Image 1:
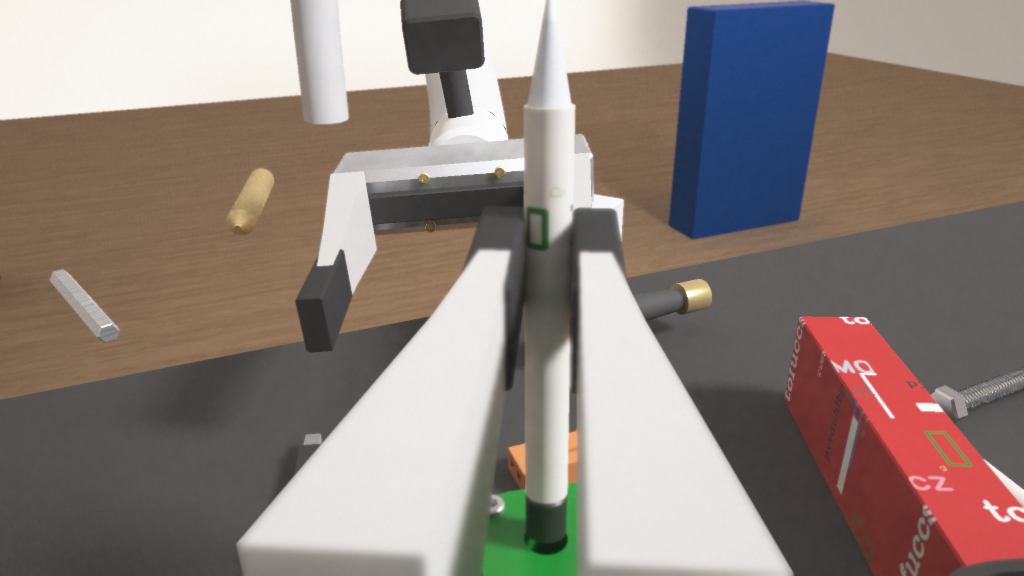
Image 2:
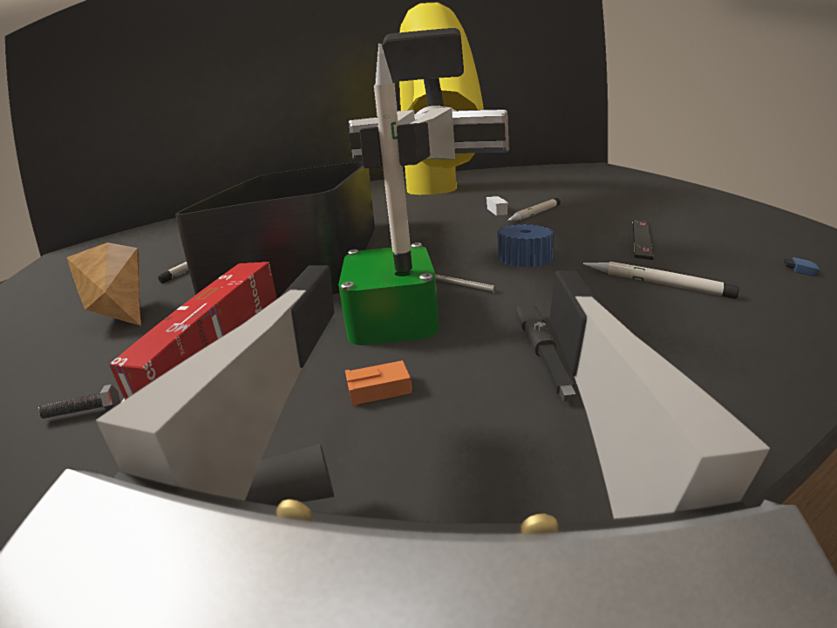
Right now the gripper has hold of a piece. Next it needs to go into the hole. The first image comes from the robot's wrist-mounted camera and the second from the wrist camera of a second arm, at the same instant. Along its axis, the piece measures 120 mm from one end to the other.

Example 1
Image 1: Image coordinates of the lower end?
[545, 532]

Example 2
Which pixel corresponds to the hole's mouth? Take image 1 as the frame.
[545, 538]

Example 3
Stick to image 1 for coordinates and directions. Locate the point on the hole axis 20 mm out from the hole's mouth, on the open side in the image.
[546, 472]

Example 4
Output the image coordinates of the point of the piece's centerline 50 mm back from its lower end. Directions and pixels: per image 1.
[547, 342]

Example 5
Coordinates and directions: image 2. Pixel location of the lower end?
[403, 269]

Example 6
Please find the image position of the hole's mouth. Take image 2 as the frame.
[404, 272]

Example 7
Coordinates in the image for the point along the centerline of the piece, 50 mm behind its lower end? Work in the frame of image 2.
[394, 181]

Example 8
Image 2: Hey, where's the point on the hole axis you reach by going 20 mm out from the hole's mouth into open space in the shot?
[400, 238]

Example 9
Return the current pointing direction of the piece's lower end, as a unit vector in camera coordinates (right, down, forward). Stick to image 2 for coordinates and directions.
[0.08, 0.86, 0.51]

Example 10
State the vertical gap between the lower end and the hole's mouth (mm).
2 mm

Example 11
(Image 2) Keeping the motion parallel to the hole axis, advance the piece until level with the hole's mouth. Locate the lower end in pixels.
[404, 272]

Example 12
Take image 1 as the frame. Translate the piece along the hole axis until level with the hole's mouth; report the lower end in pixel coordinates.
[545, 538]

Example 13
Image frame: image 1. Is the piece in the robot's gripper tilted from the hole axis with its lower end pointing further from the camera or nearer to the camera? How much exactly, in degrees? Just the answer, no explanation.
Nearer, 5 deg

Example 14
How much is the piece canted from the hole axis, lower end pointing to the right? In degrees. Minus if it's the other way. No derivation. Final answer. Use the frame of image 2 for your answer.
1

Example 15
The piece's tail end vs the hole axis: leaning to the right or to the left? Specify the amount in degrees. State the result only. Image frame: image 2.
Left, 1 deg

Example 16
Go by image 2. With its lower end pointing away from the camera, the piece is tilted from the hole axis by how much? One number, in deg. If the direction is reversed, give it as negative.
5

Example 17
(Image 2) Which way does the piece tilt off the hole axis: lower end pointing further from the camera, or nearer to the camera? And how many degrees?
Further, 5 deg
